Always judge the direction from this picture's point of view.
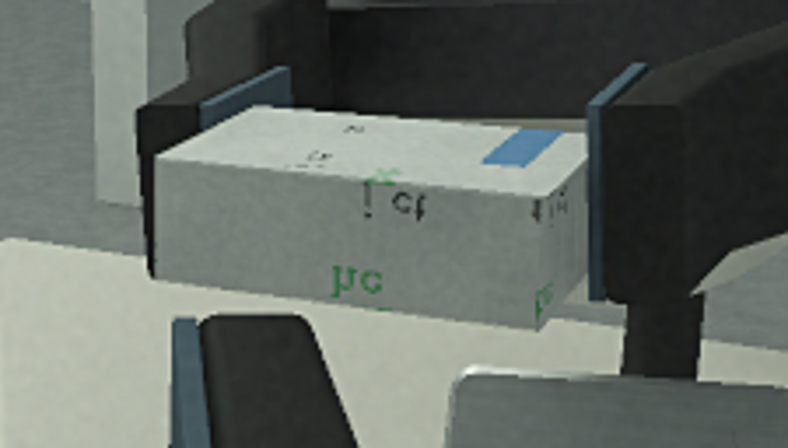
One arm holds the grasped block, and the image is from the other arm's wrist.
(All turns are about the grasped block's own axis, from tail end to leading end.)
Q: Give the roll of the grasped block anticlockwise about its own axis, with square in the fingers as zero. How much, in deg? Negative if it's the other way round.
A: -5

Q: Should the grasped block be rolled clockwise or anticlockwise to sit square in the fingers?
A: anticlockwise
